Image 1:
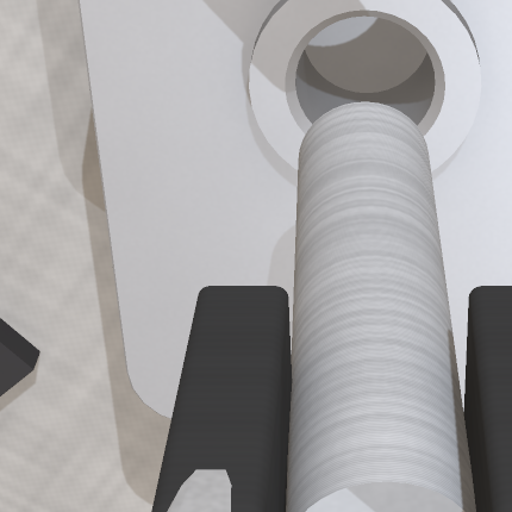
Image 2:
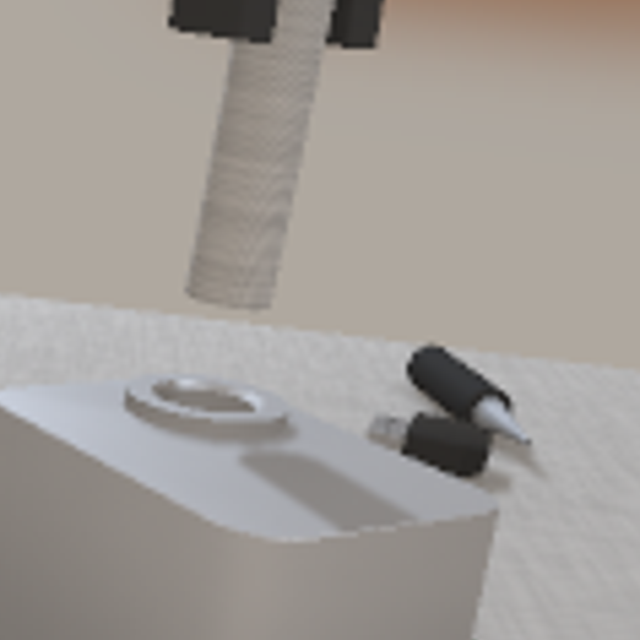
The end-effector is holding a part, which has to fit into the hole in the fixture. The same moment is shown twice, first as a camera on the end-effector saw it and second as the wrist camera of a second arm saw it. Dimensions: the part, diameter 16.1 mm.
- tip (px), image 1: (363, 161)
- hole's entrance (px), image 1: (365, 87)
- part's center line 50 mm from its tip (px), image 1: (376, 414)
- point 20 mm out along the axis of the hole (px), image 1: (363, 152)
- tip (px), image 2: (227, 298)
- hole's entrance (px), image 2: (207, 396)
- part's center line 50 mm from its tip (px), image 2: (282, 24)
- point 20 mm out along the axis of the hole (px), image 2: (222, 293)
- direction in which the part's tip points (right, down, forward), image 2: [-0.14, 0.94, 0.31]
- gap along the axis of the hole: 19.4 mm
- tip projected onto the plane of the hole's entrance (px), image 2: (212, 398)
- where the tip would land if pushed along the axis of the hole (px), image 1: (365, 98)
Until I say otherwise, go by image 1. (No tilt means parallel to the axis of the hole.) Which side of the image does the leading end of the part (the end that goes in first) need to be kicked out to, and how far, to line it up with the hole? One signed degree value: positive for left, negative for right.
-1.9°
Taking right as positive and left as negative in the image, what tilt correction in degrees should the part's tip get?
1.9°
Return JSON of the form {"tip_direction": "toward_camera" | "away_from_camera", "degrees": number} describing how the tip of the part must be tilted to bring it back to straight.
{"tip_direction": "away_from_camera", "degrees": 1.7}
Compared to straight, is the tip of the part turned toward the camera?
Yes
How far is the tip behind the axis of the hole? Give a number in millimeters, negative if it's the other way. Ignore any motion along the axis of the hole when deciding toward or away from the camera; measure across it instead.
1.6
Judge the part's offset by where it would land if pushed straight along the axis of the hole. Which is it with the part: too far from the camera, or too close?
Too far from the camera, 1.6 mm.
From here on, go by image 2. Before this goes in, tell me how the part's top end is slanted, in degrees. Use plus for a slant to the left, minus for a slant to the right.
-2.5°
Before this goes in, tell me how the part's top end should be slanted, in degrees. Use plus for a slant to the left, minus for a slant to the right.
+2.5°
